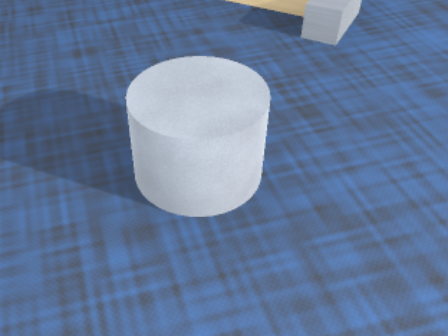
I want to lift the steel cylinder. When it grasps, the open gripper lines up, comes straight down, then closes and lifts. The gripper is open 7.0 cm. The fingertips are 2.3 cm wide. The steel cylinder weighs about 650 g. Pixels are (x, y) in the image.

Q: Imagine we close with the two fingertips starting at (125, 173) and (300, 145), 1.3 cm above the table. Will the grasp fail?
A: No.
